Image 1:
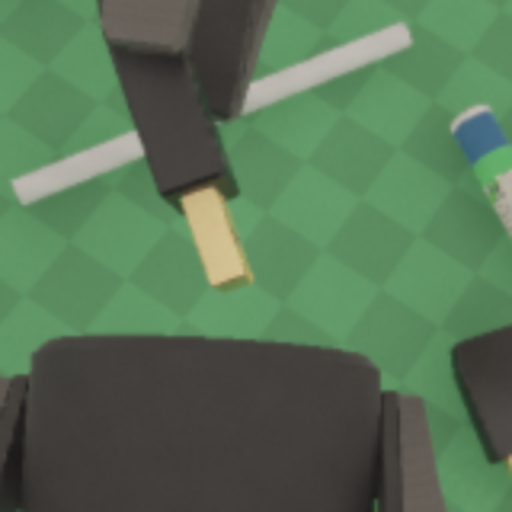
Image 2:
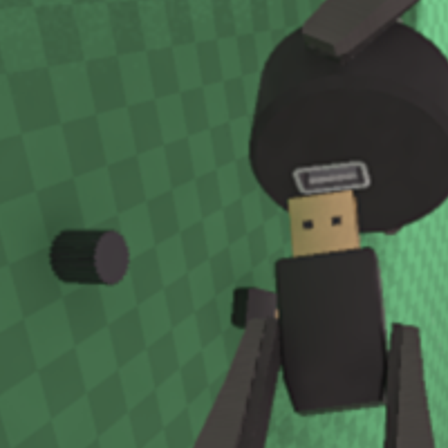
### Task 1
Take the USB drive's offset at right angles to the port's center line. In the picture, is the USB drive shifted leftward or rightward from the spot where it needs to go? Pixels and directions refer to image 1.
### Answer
It's shifted rightward.

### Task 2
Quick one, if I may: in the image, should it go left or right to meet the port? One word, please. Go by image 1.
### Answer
left

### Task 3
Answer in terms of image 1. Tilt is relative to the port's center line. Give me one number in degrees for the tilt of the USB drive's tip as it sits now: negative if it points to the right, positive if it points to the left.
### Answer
-22°

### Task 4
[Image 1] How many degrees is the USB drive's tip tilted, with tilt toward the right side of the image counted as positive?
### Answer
22°

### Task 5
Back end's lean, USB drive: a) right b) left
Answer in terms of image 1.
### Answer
b
